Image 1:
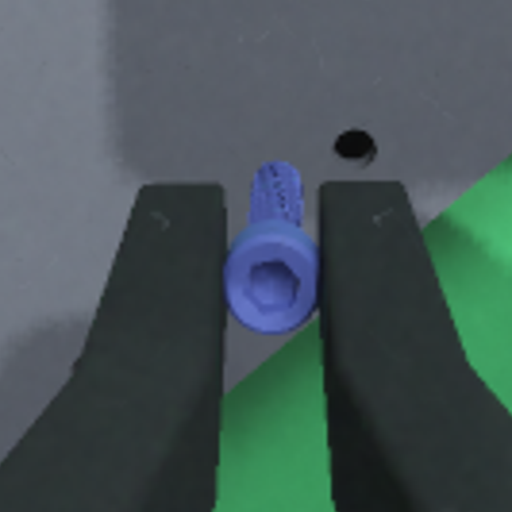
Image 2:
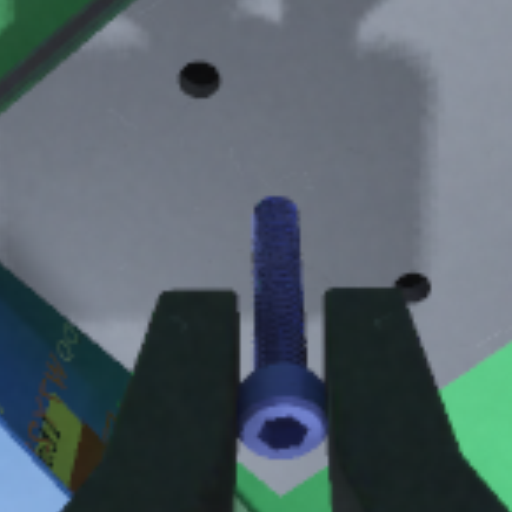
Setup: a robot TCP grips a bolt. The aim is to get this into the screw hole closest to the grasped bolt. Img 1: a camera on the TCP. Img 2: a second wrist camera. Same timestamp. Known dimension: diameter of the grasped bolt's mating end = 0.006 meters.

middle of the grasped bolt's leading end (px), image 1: (277, 184)
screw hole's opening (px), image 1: (354, 150)
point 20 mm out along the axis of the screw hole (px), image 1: (366, 206)
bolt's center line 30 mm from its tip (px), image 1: (272, 270)
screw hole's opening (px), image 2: (199, 80)
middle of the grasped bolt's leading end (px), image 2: (275, 212)
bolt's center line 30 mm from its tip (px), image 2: (281, 399)
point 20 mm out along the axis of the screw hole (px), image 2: (189, 145)
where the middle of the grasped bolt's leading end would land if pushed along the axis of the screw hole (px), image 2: (275, 114)
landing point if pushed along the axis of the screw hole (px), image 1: (275, 111)

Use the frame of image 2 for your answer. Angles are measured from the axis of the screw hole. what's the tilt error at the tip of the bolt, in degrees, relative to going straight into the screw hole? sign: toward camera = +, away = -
+7°

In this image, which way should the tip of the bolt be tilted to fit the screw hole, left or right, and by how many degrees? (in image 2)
Right, 2 degrees

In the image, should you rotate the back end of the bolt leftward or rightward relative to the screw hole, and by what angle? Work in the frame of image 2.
Leftward, 2°

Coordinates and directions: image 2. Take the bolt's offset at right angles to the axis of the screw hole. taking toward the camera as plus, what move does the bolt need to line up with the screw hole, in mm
+5.0 mm

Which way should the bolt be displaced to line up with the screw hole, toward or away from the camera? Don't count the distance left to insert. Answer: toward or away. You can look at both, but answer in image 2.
toward
